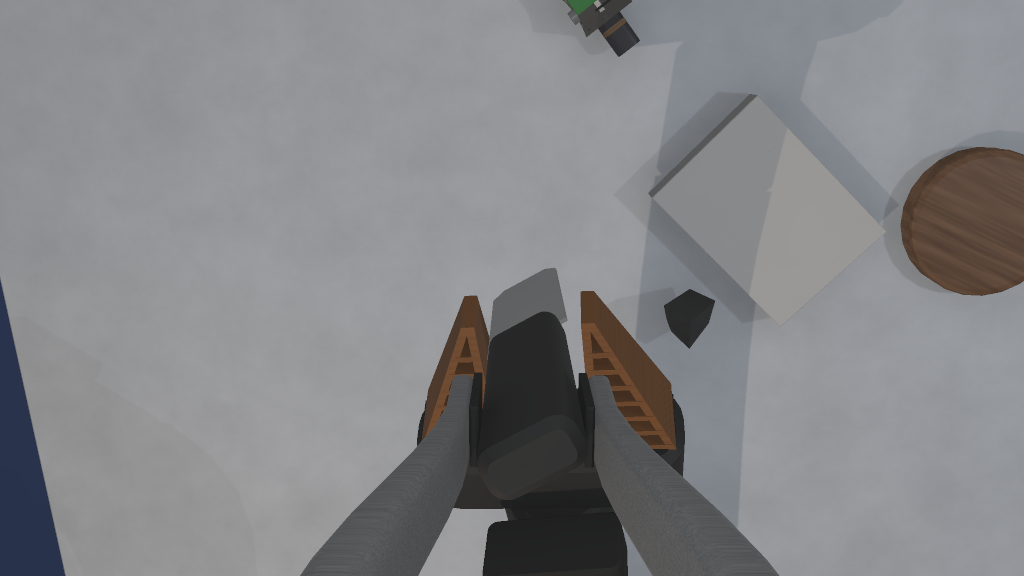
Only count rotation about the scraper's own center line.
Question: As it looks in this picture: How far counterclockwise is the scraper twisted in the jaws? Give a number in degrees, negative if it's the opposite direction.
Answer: +29

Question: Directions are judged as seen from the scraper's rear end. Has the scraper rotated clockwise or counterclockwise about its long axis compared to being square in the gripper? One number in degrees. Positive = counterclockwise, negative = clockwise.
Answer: +29
